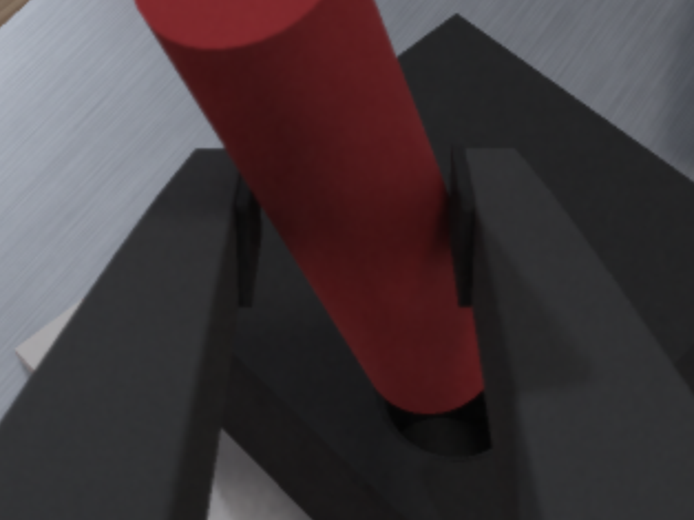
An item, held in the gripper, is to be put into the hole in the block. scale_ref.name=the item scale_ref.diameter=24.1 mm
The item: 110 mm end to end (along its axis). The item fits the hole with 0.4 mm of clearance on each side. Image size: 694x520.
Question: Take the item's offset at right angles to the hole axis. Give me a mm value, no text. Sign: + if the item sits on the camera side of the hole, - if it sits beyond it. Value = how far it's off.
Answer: -1

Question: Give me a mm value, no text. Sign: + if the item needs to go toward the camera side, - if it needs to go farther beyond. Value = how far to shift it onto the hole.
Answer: 1

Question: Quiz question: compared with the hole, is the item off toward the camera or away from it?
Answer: Away from it

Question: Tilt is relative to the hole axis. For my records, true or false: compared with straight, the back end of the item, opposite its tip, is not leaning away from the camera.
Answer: True

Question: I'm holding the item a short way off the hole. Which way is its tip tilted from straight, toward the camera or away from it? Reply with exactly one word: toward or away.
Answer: away

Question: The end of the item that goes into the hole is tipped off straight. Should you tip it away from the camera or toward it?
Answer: toward

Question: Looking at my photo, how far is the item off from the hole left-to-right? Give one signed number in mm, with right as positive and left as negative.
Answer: -5 mm

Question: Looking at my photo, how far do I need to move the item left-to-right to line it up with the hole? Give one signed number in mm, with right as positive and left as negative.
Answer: +5 mm

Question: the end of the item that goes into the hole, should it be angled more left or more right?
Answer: left

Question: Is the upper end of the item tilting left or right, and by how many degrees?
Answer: Left, 12 degrees
